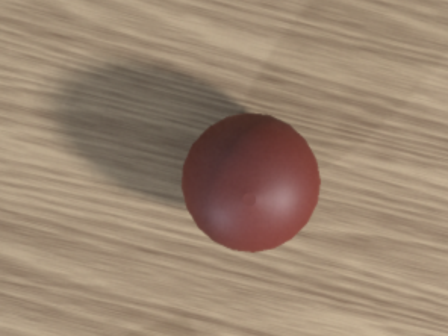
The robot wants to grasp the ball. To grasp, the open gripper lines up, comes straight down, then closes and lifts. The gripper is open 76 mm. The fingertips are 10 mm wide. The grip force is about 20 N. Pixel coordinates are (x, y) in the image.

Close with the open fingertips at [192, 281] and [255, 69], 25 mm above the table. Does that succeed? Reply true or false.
true
